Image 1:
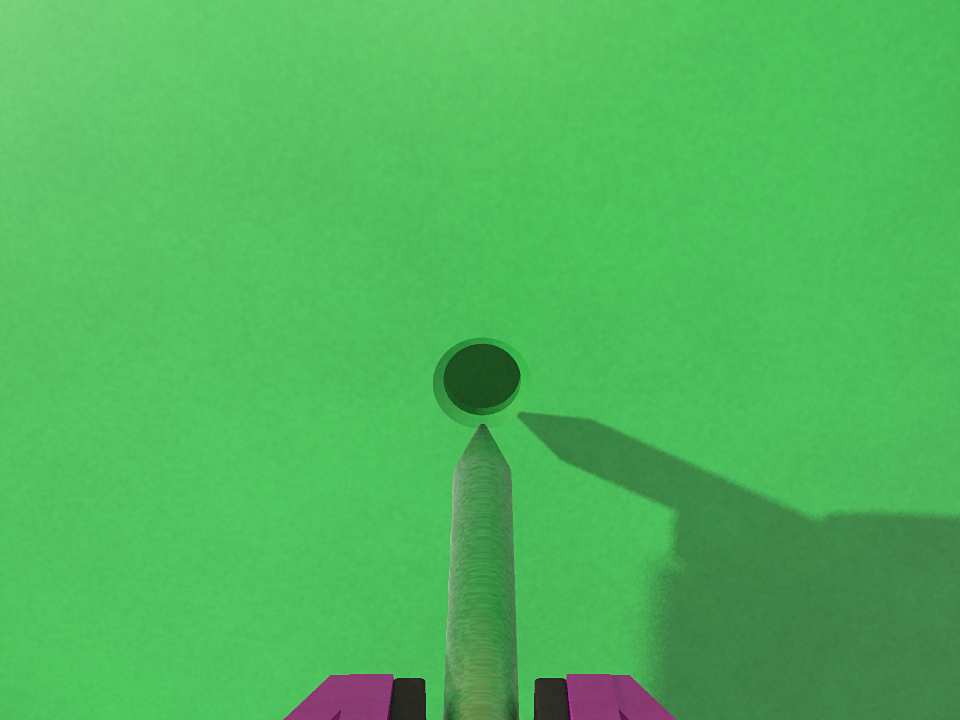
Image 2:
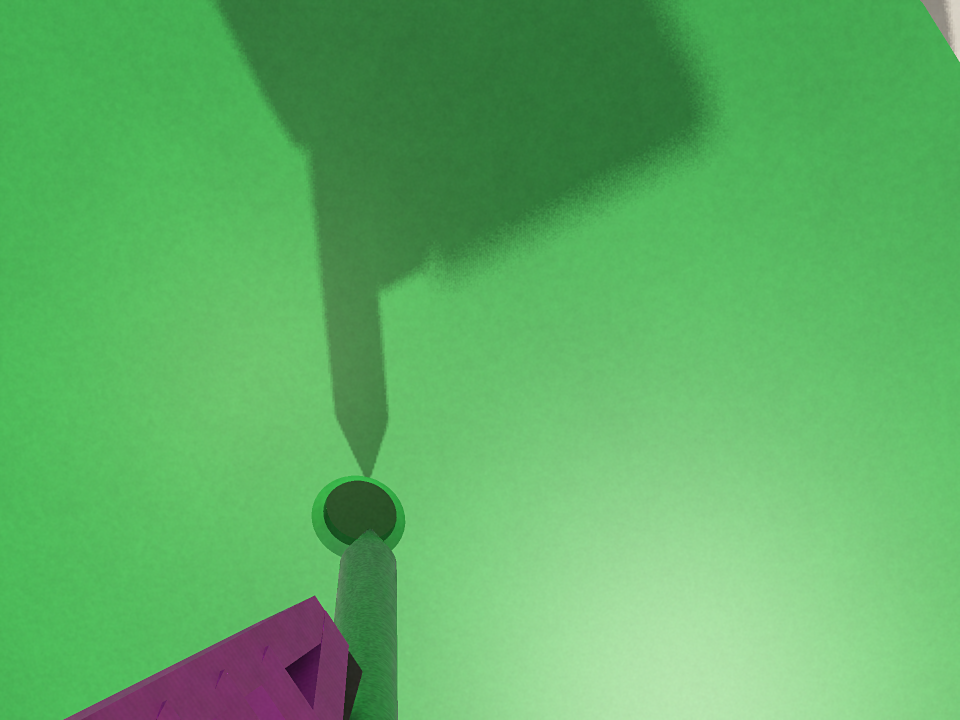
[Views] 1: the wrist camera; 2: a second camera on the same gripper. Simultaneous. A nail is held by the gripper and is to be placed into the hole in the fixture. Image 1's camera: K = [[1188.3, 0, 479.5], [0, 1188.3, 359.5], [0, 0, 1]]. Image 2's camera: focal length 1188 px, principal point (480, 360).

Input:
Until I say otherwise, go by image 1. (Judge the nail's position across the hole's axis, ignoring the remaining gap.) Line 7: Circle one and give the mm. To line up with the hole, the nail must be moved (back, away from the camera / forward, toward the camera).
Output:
Forward, toward the camera, 2.3 mm
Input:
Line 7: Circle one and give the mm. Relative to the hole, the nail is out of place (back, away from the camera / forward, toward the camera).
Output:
Back, away from the camera, 2.3 mm
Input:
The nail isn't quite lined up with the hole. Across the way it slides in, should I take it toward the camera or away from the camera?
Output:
toward
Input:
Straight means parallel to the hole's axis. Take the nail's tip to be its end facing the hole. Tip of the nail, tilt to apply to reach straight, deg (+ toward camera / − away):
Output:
-9°
